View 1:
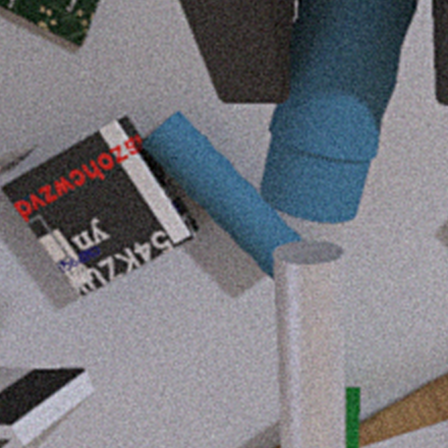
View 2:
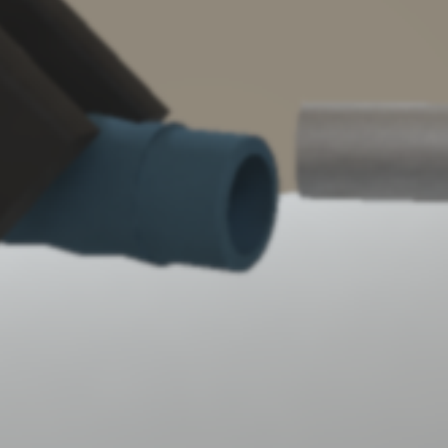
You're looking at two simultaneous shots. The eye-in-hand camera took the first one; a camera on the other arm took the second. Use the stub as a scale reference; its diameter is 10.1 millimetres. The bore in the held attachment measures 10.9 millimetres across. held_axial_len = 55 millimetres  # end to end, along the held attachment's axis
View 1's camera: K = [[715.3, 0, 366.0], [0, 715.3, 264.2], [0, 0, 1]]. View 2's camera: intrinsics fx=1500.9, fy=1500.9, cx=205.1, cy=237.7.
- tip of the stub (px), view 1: (308, 252)
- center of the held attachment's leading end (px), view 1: (308, 203)
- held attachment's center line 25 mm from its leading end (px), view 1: (349, 31)
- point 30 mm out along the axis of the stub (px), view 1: (304, 31)
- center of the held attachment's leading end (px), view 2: (250, 204)
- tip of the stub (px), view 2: (303, 150)
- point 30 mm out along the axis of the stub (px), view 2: (32, 145)
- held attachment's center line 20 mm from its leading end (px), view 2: (89, 185)
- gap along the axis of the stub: 0.56 cm
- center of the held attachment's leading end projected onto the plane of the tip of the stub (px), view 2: (302, 206)
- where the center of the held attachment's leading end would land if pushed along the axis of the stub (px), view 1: (309, 238)
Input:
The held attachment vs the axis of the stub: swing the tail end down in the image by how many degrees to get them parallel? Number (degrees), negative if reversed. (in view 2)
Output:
4
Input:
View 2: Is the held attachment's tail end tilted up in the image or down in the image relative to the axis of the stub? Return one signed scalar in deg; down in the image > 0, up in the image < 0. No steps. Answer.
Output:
-4
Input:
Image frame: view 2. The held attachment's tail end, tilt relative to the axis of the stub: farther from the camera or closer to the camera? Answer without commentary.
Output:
farther
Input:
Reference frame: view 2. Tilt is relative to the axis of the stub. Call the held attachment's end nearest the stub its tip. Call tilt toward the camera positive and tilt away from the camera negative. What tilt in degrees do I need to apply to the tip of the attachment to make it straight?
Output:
-14°
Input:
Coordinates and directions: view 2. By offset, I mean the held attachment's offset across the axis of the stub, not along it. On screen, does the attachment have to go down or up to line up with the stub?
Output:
Up
